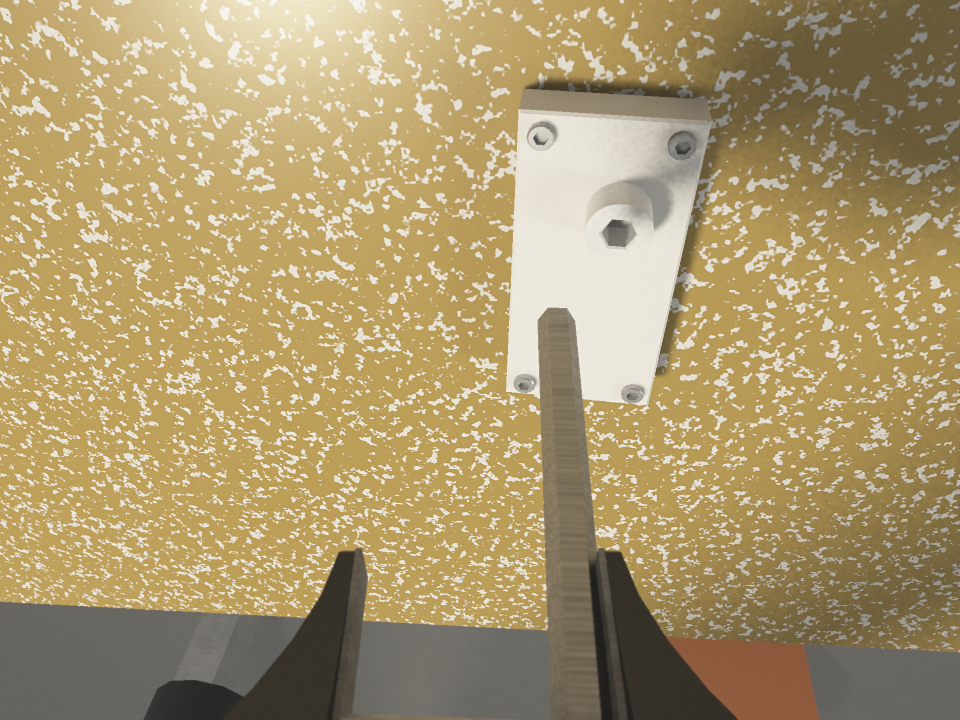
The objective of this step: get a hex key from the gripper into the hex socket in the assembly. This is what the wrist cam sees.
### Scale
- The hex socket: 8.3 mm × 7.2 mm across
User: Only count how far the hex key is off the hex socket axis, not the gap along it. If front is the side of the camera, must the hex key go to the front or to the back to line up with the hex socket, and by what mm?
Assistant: To the back, 1.3 mm.

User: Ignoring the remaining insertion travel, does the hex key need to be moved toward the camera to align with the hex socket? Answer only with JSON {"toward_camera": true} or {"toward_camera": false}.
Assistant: {"toward_camera": false}

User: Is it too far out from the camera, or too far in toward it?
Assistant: Too far in toward the camera, 1.3 mm.

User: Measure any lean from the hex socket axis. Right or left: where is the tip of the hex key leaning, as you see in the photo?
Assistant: left

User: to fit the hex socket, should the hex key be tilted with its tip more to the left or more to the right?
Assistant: right

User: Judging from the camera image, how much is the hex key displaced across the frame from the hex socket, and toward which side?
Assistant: 12.9 mm toward the left
